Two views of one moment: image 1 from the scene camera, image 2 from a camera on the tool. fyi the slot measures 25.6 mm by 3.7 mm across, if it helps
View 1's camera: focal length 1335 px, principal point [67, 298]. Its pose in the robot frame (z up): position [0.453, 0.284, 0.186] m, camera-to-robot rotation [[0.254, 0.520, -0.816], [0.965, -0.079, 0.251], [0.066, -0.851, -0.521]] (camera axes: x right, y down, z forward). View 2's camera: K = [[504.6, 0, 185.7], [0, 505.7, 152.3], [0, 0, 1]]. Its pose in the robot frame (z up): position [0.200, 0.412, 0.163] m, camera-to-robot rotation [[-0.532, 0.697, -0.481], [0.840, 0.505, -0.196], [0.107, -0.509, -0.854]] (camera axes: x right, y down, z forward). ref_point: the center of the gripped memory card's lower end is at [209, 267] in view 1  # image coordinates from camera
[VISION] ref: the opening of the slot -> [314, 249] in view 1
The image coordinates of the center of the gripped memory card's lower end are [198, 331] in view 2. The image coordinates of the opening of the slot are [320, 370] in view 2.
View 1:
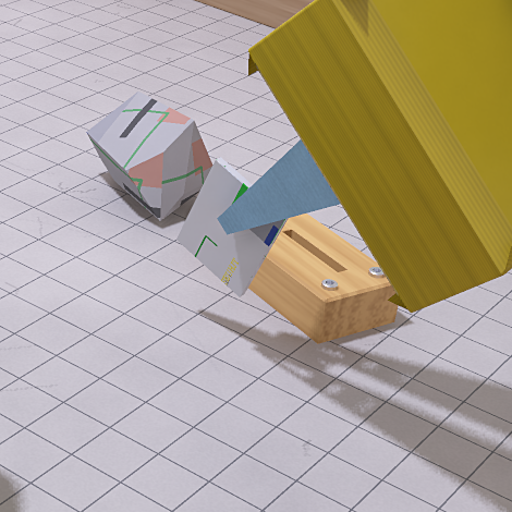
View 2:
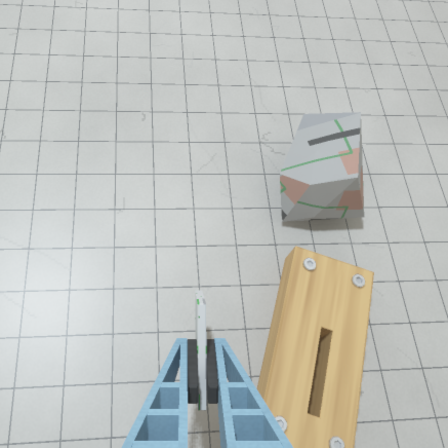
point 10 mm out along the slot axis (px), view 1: [320, 219]
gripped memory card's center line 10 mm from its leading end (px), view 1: [222, 243]
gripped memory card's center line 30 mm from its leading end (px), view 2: [201, 354]
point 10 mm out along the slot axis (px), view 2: [332, 365]
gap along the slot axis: 4.5 mm
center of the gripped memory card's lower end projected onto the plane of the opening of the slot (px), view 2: [196, 334]
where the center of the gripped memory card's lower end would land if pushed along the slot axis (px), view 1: [207, 281]
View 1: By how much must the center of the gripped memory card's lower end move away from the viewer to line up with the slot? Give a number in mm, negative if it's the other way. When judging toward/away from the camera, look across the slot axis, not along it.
27.4
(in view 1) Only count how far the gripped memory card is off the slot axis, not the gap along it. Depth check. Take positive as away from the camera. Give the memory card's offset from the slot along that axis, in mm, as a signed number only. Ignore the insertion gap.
-27.4
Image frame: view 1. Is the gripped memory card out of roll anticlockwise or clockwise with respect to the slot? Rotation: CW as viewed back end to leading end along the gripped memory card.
anticlockwise
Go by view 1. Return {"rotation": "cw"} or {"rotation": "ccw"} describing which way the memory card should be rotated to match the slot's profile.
{"rotation": "cw"}
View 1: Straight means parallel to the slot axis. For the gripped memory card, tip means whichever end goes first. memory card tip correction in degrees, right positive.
15
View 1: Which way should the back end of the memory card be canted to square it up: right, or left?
It should be canted left.
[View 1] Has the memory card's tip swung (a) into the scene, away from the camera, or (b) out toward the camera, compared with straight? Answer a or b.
a
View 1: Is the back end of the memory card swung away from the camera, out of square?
No
